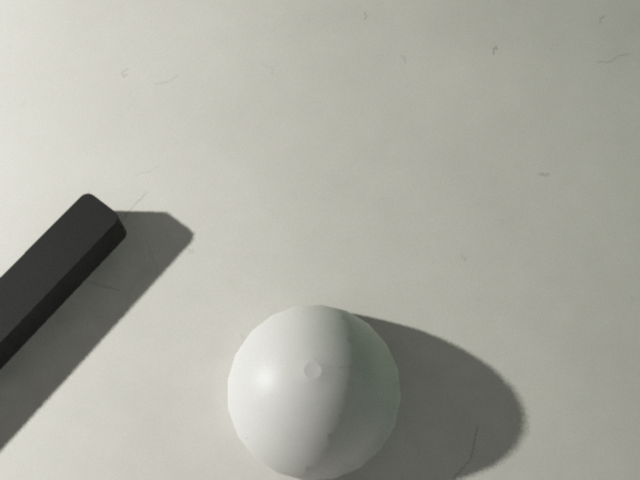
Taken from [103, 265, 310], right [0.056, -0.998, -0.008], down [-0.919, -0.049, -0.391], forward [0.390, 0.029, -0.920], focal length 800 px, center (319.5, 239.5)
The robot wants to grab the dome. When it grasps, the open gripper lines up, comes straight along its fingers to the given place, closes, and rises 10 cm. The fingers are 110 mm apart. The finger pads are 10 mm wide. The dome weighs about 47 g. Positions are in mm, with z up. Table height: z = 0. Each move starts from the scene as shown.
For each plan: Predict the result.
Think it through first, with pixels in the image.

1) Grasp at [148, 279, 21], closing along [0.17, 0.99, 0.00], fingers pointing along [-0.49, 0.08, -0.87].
Open fingertips: [147, 406] and [448, 476]
Their height above the table: 21 mm
Way in: clear.
The fingers overlap it by 15 mm from their tips.
They meet a corner or a slope.
That's too steep for friction to hold.
Answer: It slips out of the fingers as they lift.

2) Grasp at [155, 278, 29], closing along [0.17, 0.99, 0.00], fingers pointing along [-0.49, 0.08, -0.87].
Open fingertips: [147, 382] and [454, 452]
Their height above the table: 29 mm
Way in: clear.
The fingers overlap it by 7 mm from their tips.
They meet a corner or a slope.
That's too steep for friction to hold.
Answer: It slips out of the fingers as they lift.

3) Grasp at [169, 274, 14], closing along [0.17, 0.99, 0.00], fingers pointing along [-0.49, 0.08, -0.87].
Open fingertips: [171, 356] and [458, 420]
Their height above the table: 14 mm
Way in: clear.
The fingers overlap it by 23 mm from their tips.
Width at the pads: 62 mm
Once gripped, the pads press on it about 20° from head-on.
Weight: about 47 g
Center of mass: [313, 383]
The pads can hold that.
Answer: It's held firmly, and lifts cleanly.

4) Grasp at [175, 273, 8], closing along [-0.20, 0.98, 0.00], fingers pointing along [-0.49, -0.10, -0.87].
Open fingertips: [172, 394] and [456, 354]
Their height above the table: 8 mm
Way in: clear.
The fingers overlap it by 24 mm from their tips.
Width at the pads: 63 mm
Once gripped, the pads press on it about 20° from head-on.
Weight: about 47 g
Center of mass: [313, 383]
The pads can hold that.
Answer: It's held firmly, and lifts cleanly.

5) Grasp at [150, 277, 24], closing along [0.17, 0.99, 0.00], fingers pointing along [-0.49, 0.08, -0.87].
Open fingertips: [150, 399] and [453, 468]
Their height above the table: 24 mm
Way in: clear.
The fingers overlap it by 12 mm from their tips.
They meet a corner or a slope.
That's too steep for friction to hold.
Answer: It slips out of the fingers as they lift.

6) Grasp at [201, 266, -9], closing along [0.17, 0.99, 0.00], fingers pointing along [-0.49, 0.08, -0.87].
Open fingertips: [208, 294] and [467, 350]
Their height above the table: -9 mm
Way in: a finger hits the table at [477, 318].
Answer: A finger hits the table on the way in.
